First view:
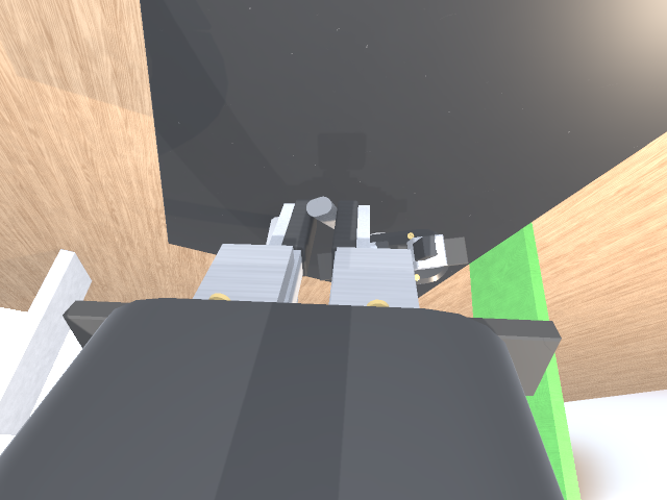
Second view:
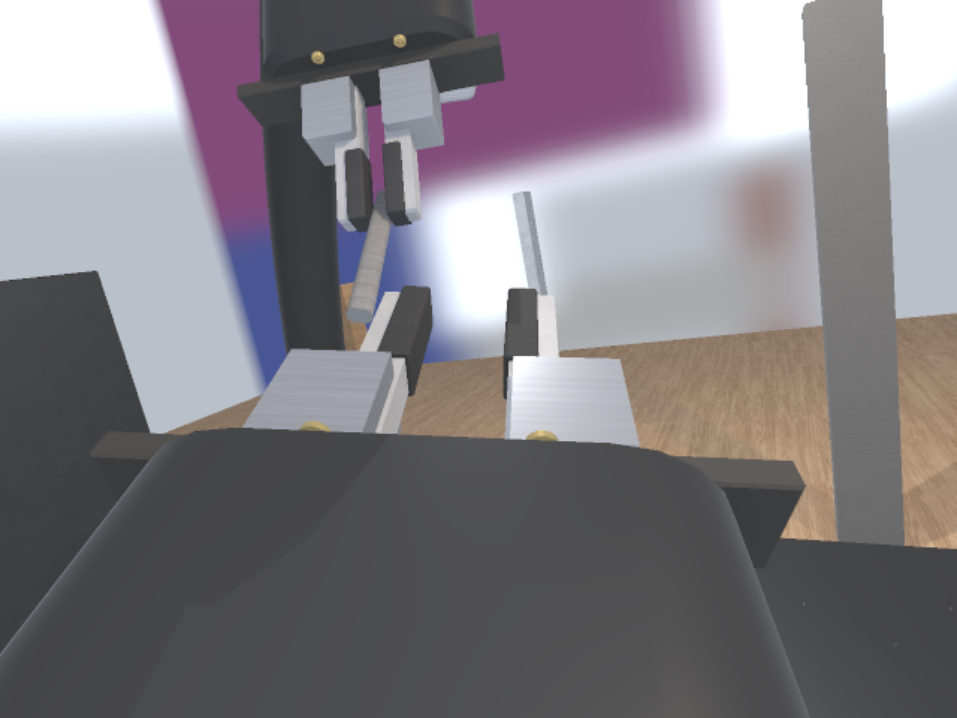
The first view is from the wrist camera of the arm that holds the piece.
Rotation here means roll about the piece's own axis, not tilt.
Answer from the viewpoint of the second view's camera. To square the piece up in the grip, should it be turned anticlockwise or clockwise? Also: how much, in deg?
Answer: anticlockwise, 19°
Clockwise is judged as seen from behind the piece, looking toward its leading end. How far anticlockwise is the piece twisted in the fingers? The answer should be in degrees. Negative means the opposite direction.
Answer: 19
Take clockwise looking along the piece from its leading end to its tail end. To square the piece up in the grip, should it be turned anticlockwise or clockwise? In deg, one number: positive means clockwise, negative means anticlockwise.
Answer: -19
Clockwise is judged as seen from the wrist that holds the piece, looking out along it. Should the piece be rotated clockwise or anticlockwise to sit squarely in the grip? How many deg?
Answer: clockwise, 19°
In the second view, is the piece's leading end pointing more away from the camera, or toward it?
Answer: toward
